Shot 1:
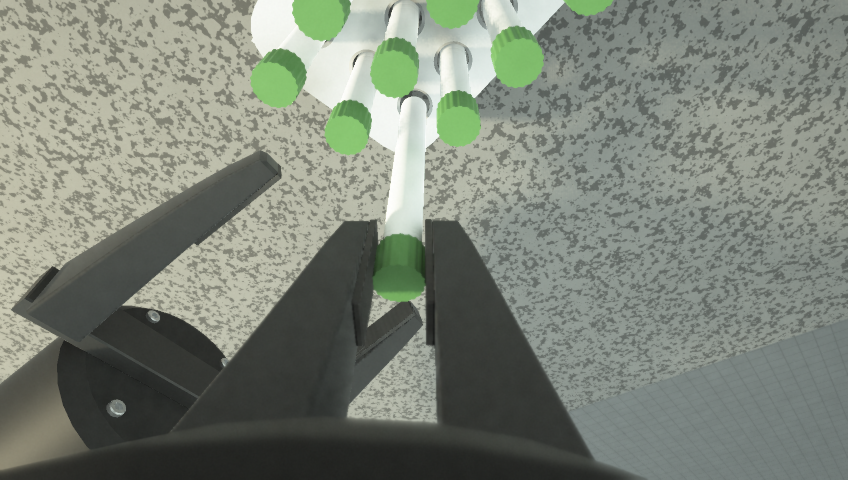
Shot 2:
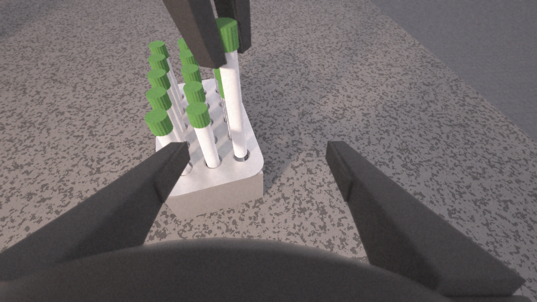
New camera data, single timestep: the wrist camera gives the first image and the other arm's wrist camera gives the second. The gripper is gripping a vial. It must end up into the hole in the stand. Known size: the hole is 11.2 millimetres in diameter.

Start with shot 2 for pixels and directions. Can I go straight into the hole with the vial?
Yes. It's lined up and straight, so slide it straight in.
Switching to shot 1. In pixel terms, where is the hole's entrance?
(414, 106)
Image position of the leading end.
(414, 107)
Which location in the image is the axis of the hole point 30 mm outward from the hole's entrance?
(411, 146)
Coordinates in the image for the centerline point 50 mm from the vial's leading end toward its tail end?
(407, 183)
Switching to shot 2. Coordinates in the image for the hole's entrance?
(241, 154)
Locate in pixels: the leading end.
(240, 153)
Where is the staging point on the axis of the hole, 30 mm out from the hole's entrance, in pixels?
(237, 125)
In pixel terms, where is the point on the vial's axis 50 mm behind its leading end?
(233, 98)
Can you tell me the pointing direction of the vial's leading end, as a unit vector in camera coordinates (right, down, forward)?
[-0.01, 0.63, 0.78]
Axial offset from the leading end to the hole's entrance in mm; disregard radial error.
1.7 mm
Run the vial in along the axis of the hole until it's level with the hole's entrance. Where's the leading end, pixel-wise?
(241, 154)
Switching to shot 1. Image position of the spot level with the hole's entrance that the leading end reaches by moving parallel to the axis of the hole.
(414, 105)
